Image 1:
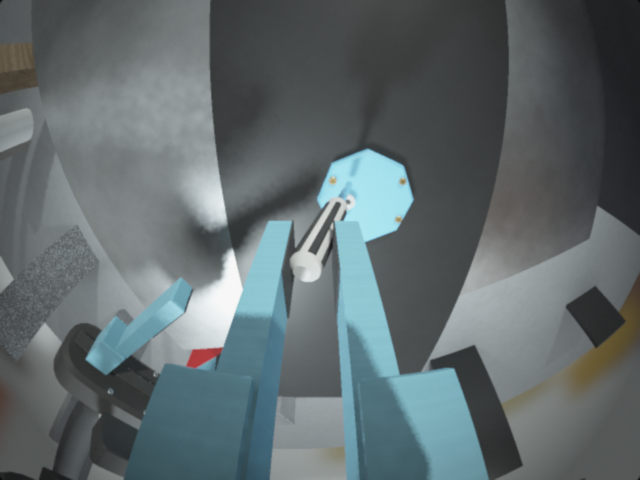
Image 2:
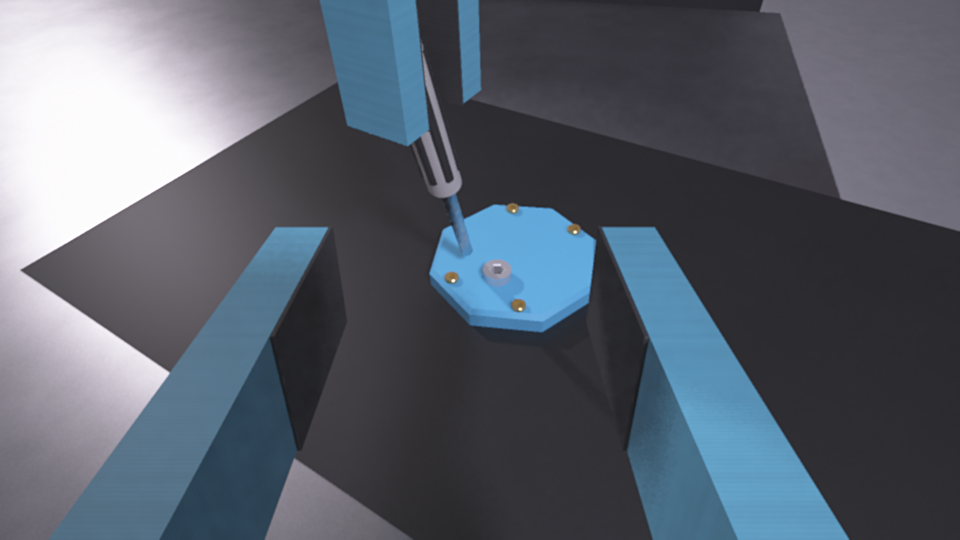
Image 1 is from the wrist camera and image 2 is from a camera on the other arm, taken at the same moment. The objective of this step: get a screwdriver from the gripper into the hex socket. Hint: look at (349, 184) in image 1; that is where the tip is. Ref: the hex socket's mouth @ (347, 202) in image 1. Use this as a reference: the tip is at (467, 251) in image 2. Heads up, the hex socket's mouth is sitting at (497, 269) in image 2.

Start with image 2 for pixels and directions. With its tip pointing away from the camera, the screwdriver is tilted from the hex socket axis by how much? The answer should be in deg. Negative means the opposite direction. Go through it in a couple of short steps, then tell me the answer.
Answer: Tip at (467, 251)
50 mm back along its center line: (441, 174)
If it were straight, that would be at (460, 151)
The difference has a component of 17.4 px closer to the camera
At about 1.55 px/mm, that's 17.4 / 1.55 = 11.2 mm
Its back end leans asin(11.2 / 50) = 13° that way, so its tip points farther from the camera
Answer: 13
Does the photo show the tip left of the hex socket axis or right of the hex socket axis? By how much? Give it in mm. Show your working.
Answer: Tip at (467, 251), hex socket at (497, 269)
Gap along the axis ≈ 2.5 mm
Pushed straight in, it lands at (467, 256)
Its miss has a component of 29.1 px left
Scale that way ≈ 2.32 px/mm
Offset = 29.1 / 2.32 = 12.5 mm
Answer: Left, 12.5 mm
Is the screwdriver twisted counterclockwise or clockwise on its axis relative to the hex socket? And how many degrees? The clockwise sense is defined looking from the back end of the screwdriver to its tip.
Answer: Clockwise, 1°
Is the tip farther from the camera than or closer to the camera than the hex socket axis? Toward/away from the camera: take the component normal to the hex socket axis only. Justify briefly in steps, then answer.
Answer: Image 2: tip at (467, 251), hex socket at (497, 269)
Image 1: tip at (349, 184), hex socket at (347, 202)
Let g be the gap along the axis, d the offset away from image 2's camera, and s the offset to the right in image 2
s ≈ -12.5 mm
In image 2 it looks 7.7 mm out along the axis: 0.71 g + 0.7 d + 0.03 s = 7.7
In image 1 it looks 4.8 mm across the axis (right is positive): 0.96 d + 0.29 s = 4.8
Solving: g = 2.7 mm, d = 8.8 mm
Answer: Farther
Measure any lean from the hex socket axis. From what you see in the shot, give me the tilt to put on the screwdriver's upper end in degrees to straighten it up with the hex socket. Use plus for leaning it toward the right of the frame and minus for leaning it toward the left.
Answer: 8°
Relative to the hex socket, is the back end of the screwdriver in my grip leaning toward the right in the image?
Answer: No
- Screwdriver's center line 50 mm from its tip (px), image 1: (334, 211)
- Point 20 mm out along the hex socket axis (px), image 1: (350, 213)
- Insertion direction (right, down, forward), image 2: [0.03, 0.71, 0.70]
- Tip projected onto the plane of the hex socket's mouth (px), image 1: (348, 183)
